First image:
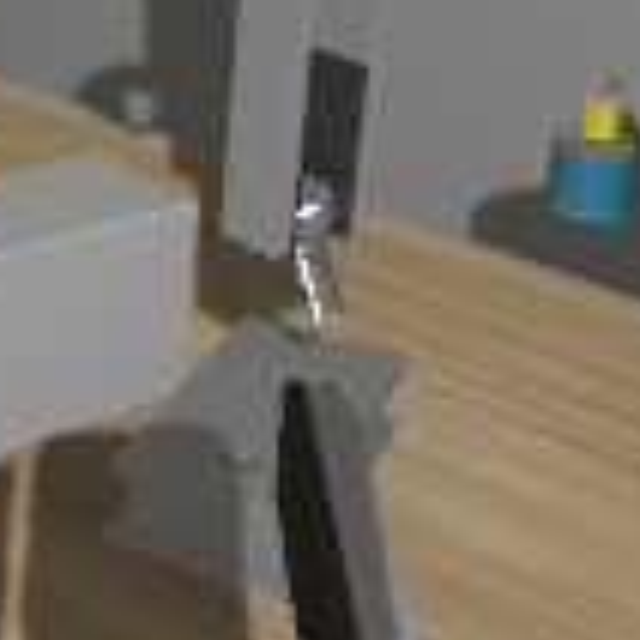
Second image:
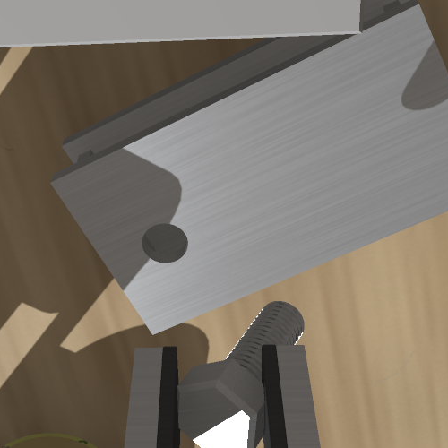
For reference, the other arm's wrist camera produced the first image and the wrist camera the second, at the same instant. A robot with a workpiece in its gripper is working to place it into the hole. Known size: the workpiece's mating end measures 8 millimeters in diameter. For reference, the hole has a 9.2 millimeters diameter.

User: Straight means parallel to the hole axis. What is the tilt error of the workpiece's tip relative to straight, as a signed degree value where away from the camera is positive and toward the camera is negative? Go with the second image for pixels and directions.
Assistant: +4°
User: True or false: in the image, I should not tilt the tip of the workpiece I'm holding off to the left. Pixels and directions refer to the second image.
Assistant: False
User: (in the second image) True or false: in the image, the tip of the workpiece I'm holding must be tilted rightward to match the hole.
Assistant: False
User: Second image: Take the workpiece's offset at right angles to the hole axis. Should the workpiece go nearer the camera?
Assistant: No
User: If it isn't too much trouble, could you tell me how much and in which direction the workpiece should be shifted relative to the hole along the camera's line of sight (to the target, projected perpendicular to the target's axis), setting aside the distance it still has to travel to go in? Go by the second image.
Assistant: 0.7 mm away from the camera
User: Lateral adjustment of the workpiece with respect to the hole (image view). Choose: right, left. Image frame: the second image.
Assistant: Left
